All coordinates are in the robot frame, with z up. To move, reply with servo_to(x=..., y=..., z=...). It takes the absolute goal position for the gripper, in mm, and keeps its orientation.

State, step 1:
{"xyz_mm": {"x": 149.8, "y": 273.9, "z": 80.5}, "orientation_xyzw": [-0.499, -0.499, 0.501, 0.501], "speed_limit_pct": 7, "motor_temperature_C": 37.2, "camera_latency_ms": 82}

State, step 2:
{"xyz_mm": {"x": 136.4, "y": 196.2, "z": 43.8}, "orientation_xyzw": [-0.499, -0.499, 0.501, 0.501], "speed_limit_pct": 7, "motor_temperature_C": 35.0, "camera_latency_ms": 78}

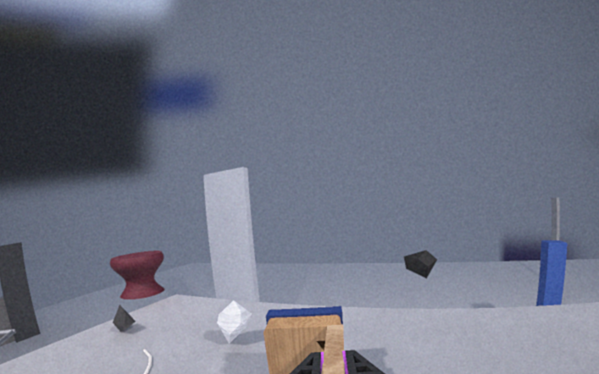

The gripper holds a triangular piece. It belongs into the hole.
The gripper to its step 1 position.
servo_to(x=149.8, y=273.9, z=80.5)
